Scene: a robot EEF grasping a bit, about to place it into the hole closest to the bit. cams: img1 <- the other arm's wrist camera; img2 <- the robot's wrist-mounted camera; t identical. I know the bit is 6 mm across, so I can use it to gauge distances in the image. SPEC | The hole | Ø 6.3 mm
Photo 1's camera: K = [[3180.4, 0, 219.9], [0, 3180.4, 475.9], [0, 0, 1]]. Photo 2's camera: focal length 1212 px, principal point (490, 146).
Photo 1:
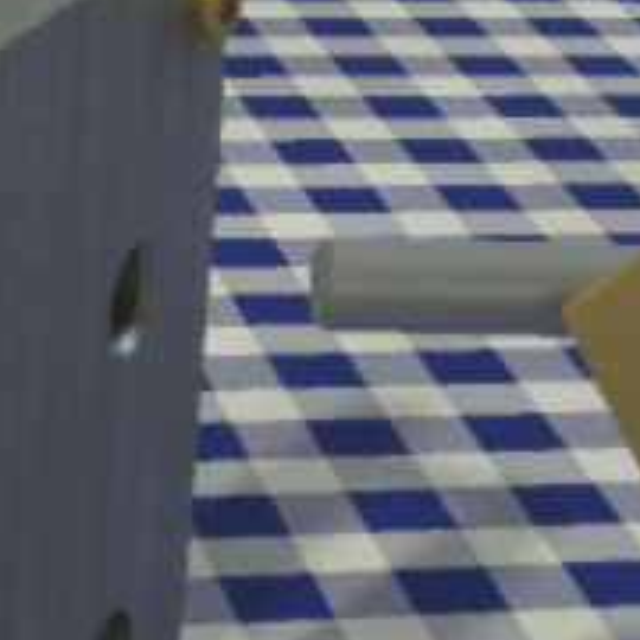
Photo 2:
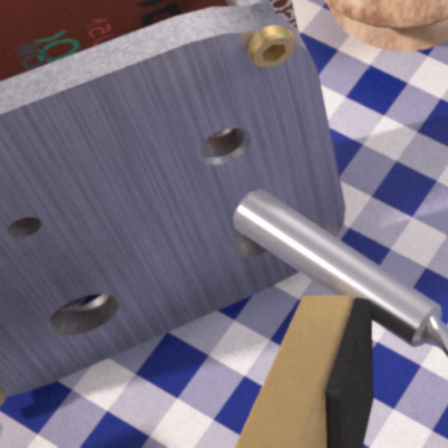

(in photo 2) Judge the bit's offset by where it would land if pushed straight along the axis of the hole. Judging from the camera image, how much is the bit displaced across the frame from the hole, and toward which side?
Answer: 0.7 mm toward the left
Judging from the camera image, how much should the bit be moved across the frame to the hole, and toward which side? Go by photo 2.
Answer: 0.7 mm toward the right
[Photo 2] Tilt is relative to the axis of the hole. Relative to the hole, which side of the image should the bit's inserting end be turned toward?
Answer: Right
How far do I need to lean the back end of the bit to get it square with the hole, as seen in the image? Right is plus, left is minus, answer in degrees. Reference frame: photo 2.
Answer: -28°
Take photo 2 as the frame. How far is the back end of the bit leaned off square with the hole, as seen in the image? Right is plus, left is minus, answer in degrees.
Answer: 28°
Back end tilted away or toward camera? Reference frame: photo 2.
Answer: away
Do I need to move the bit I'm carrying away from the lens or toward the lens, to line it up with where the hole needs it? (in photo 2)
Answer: I need to move it away from the lens.
